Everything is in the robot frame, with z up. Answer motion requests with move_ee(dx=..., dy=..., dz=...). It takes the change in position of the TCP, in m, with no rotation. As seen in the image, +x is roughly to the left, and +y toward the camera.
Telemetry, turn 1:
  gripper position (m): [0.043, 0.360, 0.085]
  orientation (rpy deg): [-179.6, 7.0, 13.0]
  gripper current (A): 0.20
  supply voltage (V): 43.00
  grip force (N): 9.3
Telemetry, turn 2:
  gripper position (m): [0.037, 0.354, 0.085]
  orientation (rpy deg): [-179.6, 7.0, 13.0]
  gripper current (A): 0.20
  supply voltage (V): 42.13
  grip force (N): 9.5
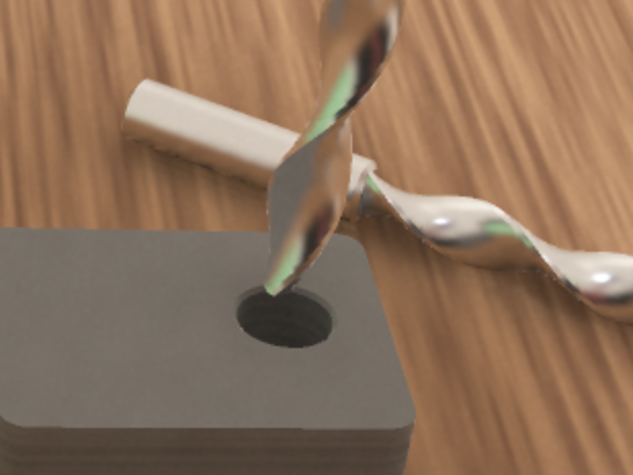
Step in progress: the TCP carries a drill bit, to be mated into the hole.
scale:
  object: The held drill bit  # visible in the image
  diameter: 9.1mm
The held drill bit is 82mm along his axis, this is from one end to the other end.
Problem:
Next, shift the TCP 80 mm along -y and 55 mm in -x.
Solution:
move_ee(dx=-0.055, dy=-0.080, dz=0.000)
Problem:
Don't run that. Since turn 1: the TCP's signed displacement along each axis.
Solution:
[-0.006, -0.006, 0.000]
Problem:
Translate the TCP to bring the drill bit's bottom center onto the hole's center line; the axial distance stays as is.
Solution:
move_ee(dx=-0.001, dy=0.004, dz=0.000)
